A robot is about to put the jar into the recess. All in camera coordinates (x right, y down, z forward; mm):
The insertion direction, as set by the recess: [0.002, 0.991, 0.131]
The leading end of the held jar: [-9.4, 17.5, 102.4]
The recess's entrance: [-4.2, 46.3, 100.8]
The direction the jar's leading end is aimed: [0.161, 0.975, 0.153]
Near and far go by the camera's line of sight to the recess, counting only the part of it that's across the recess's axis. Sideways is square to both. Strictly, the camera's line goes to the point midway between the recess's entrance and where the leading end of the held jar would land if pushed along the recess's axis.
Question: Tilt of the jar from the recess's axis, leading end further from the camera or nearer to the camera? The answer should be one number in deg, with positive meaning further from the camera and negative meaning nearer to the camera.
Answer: 1
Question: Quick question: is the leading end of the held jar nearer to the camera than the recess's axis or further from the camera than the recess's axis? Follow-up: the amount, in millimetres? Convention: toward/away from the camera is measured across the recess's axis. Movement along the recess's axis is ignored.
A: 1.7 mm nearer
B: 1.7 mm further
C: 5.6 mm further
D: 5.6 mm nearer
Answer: C
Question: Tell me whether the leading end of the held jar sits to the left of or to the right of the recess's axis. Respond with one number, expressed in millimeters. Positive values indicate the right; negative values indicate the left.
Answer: -4.7
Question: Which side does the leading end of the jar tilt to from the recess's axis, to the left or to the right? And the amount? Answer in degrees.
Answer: right, 9°
